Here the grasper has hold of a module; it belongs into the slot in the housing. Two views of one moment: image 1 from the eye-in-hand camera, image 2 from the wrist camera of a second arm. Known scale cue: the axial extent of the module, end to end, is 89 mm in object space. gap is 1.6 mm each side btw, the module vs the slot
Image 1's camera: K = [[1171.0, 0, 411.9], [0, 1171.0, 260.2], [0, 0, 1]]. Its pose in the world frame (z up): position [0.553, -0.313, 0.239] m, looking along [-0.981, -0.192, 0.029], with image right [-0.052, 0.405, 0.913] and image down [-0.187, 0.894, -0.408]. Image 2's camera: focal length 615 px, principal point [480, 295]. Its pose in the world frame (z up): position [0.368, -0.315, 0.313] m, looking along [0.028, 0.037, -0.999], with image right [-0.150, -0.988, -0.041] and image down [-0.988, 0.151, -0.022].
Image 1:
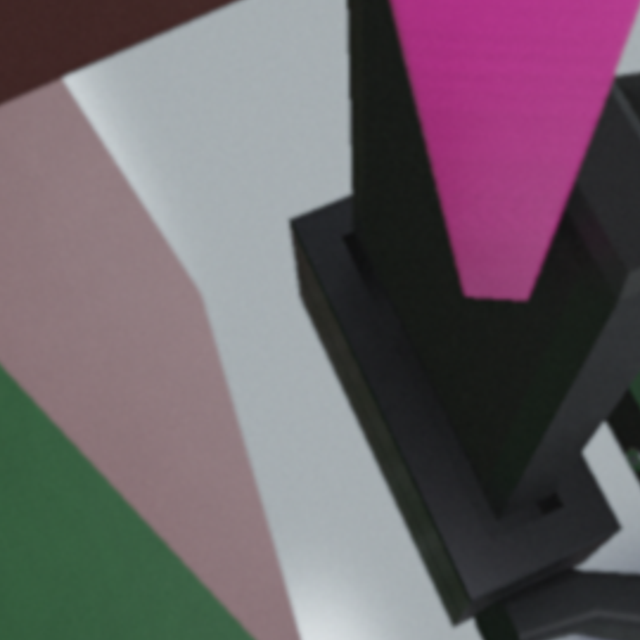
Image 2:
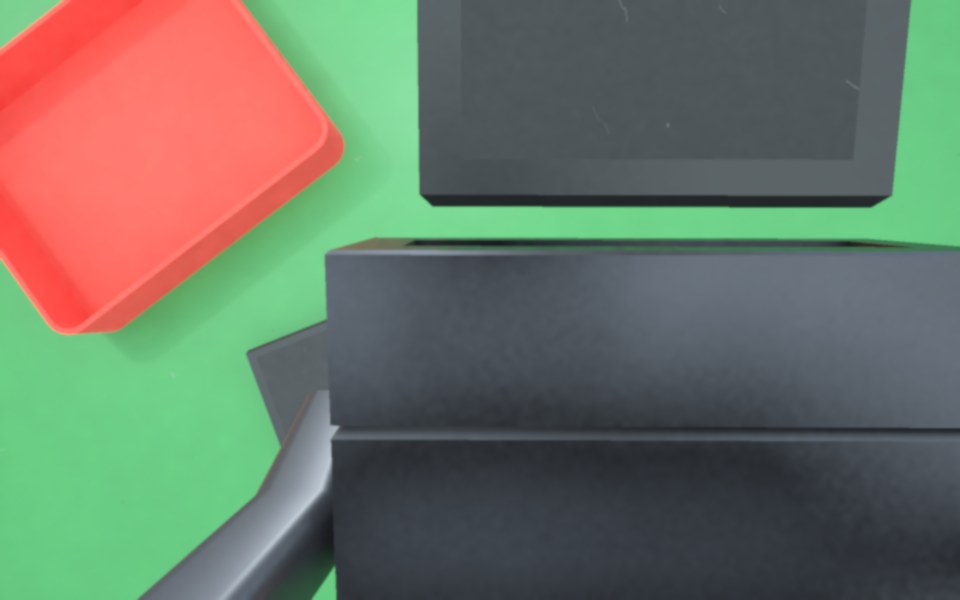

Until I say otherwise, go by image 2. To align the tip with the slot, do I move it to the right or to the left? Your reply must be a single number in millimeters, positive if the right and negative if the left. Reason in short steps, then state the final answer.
Tip at [643, 207], slot at [643, 243]
Gap along the axis ≈ 4.0 mm
Pushed straight in, it lands at [642, 243]
Its miss has a component of 0.9 px to the left
Scale that way ≈ 9.08 px/mm
Offset = 0.9 / 9.08 = 0.1 mm
So: 0.1

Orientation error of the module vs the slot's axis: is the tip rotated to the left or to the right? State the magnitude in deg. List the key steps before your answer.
Tip at [643, 207]
10 mm back along its center line: [647, 116]
If it were straight, that would be at [647, 116]
The difference has a component of 0.0 px to the right
At about 9.35 px/mm, that's 0.0 / 9.35 = 0.0 mm
Its back end leans asin(0.0 / 10) = 0° that way
So: 0°

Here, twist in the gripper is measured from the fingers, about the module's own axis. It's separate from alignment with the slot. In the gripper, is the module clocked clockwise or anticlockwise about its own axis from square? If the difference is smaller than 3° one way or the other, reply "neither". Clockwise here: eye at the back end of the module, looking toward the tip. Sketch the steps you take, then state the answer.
Across its tip, its midline runs from [434, 206] to [853, 208]
Square in the fingers, that would run from [465, 206] to [895, 208]
So it's rolled about 30° anticlockwise
So: anticlockwise
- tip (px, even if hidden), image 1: [447, 358]
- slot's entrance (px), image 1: [447, 365]
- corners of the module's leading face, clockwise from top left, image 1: [363, 235], [399, 220], [539, 492], [500, 510]
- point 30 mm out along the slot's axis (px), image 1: [462, 294]
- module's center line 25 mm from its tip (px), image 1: [459, 298]
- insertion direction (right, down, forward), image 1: [-0.04, 0.39, 0.92]
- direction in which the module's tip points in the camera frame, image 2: [0.00, 0.99, 0.14]
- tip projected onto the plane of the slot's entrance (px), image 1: [445, 366]
